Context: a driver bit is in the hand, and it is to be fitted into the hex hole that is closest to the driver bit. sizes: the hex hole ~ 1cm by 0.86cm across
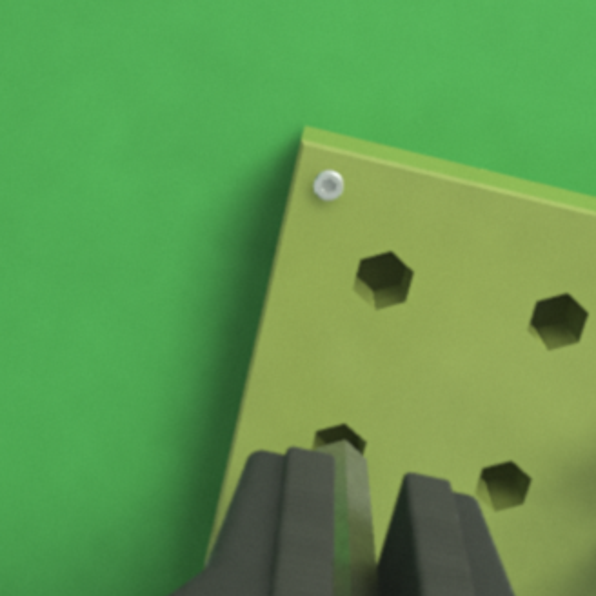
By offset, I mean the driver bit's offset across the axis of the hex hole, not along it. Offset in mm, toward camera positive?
3.0 mm
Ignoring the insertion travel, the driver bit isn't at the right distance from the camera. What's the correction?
Move it farther from the camera.
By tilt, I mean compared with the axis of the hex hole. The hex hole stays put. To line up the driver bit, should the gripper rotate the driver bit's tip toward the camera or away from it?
Rotate the tip 4° toward the camera.
